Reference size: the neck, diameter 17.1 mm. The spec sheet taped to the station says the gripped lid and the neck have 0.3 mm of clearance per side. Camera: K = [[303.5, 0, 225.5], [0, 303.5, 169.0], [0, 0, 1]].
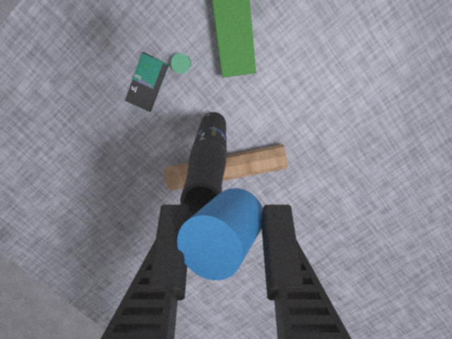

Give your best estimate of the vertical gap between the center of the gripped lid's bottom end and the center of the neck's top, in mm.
9 mm
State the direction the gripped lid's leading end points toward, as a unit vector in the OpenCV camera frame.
[0.34, -0.23, 0.91]
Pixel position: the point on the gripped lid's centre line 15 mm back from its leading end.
[224, 230]
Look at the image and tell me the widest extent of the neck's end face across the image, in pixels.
42 px
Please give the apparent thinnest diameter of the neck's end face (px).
37 px
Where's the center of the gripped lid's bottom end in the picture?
[237, 214]
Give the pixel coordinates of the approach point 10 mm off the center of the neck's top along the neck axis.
[198, 214]
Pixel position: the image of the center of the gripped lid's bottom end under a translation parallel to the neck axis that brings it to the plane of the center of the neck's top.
[236, 202]
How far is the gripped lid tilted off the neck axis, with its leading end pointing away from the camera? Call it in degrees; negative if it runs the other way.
6
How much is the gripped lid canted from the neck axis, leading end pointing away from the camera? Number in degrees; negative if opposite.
6
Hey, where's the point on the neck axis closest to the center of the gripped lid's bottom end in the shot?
[198, 213]
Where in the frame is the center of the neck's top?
[200, 201]
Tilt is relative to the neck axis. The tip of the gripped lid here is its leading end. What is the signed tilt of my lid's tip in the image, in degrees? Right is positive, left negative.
20°
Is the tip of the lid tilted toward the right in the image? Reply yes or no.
yes
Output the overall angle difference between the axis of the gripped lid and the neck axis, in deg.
21°
